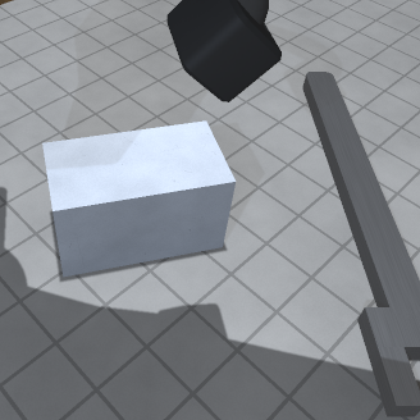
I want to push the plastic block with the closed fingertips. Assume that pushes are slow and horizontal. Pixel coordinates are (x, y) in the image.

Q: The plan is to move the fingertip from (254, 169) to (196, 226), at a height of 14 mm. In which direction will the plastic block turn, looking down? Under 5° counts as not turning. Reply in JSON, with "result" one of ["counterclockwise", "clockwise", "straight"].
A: {"result": "clockwise"}
